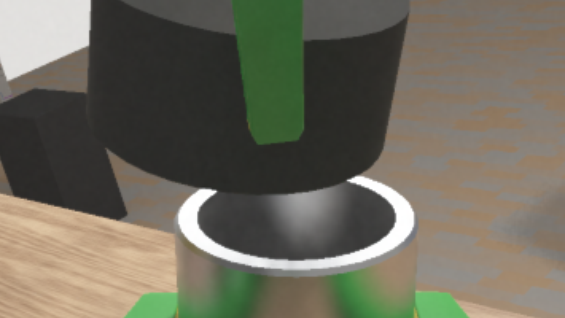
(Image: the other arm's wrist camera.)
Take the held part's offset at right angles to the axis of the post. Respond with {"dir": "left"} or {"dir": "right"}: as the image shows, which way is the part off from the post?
{"dir": "left"}
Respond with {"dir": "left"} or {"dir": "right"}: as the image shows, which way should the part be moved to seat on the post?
{"dir": "right"}
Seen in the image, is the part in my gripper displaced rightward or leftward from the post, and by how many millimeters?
Leftward, 7 mm
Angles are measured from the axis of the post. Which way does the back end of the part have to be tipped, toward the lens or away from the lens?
Away from the lens
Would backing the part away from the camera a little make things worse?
No
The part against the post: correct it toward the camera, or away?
away
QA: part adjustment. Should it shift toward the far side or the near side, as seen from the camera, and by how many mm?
Far side, 1 mm
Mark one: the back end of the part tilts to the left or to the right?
right
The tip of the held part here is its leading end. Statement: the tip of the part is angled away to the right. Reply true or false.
false
